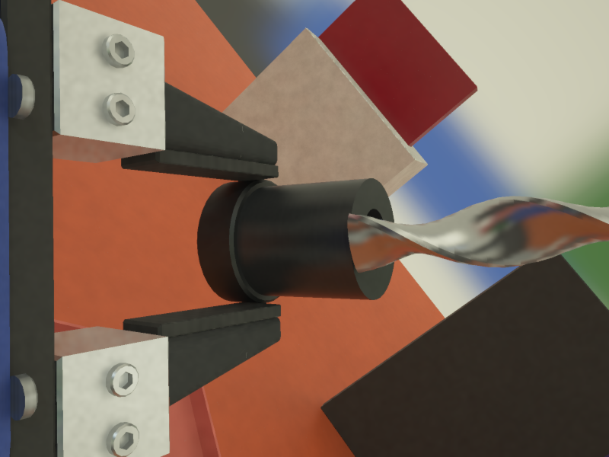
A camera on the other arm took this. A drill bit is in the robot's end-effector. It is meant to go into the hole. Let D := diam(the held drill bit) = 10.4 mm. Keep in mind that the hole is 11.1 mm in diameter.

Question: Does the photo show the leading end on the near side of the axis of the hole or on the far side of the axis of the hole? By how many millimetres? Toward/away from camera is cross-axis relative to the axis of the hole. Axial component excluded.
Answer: near side, 10.0 mm

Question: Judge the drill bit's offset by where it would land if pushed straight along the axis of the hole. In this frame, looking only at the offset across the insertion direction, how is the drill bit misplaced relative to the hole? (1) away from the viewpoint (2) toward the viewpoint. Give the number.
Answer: 2

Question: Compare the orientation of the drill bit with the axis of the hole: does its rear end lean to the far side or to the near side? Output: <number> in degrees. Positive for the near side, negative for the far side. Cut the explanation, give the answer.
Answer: -3

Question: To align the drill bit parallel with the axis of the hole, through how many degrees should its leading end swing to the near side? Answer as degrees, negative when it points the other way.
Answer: -3

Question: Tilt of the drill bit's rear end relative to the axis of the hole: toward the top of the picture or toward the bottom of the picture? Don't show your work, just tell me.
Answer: up

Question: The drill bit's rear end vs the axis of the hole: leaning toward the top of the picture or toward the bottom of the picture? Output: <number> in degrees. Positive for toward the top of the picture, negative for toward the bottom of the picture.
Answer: 3

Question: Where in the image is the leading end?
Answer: (354, 243)

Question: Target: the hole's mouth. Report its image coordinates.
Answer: (375, 238)

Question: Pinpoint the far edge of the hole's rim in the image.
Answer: (385, 238)

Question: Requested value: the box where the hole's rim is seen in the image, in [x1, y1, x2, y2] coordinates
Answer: [363, 208, 385, 269]

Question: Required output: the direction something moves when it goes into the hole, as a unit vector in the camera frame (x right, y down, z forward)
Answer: [-0.87, 0.03, 0.49]

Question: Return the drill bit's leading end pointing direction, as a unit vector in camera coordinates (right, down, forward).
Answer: [-0.89, 0.08, 0.45]

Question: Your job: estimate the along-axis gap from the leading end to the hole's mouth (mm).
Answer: 0.4 mm

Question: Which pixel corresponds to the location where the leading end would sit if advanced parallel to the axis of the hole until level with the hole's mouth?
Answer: (352, 243)

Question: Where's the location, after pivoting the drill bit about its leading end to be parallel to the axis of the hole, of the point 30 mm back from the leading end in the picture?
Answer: (552, 240)
